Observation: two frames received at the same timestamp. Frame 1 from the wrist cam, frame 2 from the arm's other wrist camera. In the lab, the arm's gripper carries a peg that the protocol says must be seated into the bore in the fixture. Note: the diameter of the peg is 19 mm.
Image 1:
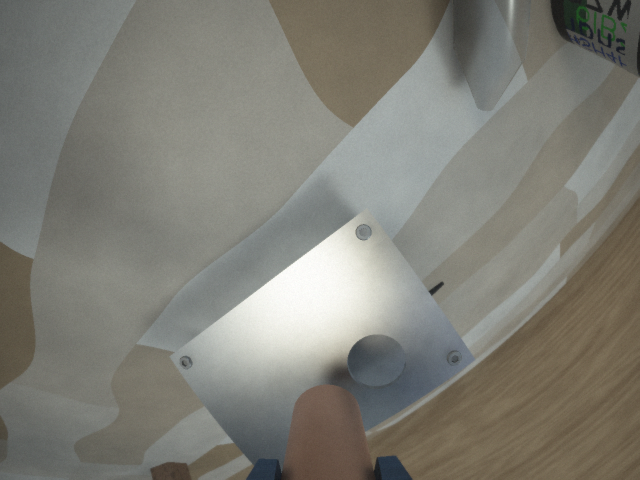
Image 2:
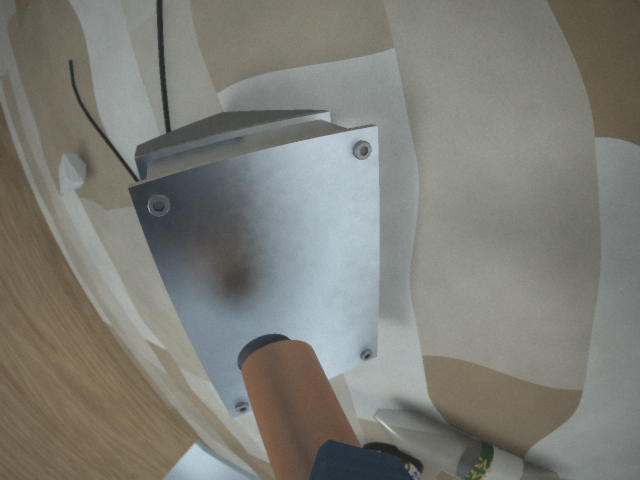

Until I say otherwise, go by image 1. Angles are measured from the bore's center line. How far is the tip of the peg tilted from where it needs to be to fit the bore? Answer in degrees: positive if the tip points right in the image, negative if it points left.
-7.9°
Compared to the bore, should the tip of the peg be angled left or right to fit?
Right.
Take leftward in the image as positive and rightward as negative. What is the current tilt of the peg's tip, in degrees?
7.9°
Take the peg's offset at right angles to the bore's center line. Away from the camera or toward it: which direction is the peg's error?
Away from the camera.
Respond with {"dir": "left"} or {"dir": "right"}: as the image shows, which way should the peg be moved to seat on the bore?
{"dir": "right"}
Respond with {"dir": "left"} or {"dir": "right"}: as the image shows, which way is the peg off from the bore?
{"dir": "left"}
